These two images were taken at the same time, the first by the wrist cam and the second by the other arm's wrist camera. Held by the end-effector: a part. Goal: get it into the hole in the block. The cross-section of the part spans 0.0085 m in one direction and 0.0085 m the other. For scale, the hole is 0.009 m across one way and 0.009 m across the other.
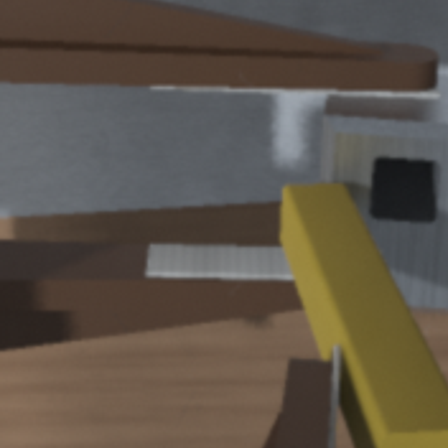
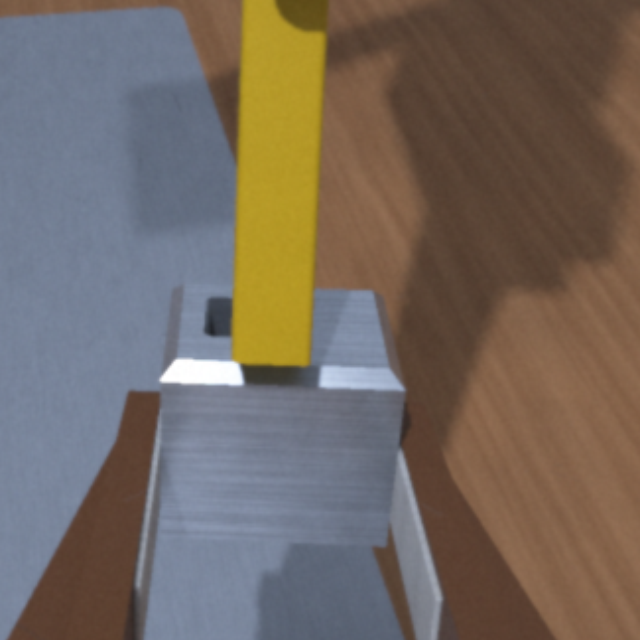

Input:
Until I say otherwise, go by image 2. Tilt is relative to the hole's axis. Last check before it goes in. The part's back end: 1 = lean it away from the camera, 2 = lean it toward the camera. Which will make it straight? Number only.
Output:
2
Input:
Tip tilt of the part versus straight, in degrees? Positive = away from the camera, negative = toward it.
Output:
-13.1°
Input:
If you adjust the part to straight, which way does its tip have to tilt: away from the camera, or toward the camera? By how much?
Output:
Away from the camera, 13.1 degrees
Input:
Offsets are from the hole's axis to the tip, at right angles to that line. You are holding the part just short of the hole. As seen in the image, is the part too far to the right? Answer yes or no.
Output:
Yes
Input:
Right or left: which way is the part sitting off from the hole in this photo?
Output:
right
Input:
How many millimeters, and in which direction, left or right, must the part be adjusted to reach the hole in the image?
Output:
3.4 mm, left
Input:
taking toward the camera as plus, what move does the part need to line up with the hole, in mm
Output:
-11.7 mm
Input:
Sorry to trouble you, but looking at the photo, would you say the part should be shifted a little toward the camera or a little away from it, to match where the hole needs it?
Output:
away
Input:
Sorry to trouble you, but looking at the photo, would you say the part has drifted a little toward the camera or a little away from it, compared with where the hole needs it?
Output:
toward
